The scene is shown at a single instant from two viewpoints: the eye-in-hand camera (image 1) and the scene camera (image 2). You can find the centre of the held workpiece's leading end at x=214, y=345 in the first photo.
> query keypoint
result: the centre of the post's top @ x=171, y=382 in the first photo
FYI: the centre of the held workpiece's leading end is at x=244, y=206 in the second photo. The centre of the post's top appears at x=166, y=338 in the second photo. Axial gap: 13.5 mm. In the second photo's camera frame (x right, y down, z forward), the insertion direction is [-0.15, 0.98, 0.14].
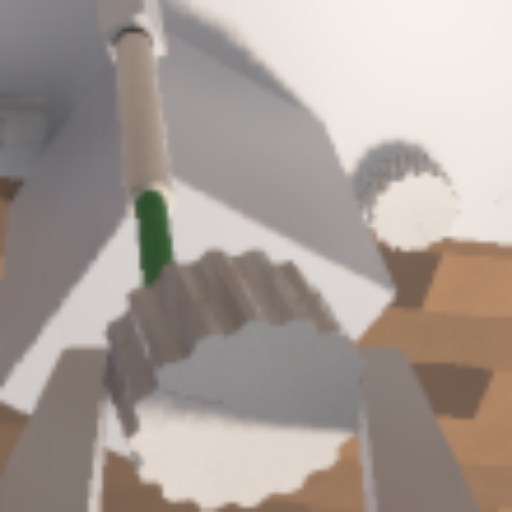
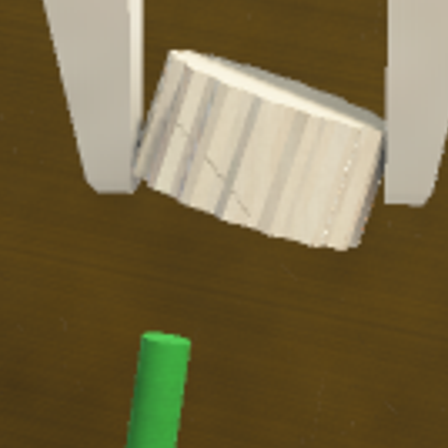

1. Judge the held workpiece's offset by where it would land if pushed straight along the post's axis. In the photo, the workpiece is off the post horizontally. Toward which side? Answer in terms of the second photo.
The right side

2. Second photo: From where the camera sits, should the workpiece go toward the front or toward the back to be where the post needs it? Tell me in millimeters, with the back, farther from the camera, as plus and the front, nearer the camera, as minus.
-16 mm

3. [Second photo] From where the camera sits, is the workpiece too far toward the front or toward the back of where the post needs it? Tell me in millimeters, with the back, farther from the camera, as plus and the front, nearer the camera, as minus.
+16 mm

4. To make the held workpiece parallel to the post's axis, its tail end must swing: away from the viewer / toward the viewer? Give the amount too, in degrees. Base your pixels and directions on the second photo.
away, 2°

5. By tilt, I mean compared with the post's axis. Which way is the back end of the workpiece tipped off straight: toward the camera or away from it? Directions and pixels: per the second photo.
The back end is tipped toward the camera.

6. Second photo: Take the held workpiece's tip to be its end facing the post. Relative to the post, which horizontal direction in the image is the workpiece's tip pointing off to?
Left
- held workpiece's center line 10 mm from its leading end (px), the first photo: x=241, y=397
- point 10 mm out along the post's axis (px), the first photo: x=177, y=431
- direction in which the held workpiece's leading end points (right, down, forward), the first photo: [-0.30, -0.31, 0.90]
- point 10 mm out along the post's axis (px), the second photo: x=179, y=248
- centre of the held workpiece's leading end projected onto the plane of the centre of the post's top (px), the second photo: x=227, y=322
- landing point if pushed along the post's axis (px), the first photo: x=203, y=281

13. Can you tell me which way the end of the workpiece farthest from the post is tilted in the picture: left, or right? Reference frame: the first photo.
Right

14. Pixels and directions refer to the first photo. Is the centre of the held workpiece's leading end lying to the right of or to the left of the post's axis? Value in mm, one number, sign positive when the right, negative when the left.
6

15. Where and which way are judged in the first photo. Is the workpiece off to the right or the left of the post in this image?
The right
